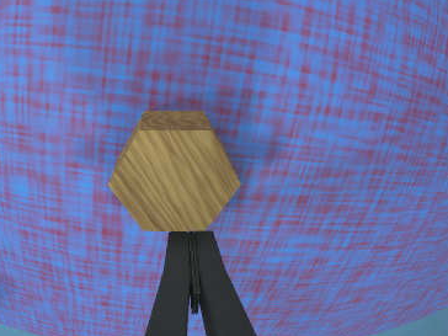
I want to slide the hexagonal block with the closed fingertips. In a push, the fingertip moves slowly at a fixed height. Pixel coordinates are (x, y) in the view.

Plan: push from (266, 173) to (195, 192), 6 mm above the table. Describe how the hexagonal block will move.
It slides, and turns clockwise by about 25° (seen from above).
